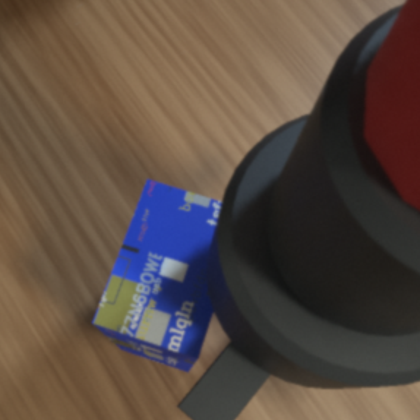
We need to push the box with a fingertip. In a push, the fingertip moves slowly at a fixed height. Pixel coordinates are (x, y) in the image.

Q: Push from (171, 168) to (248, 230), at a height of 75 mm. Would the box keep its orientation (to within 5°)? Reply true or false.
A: false
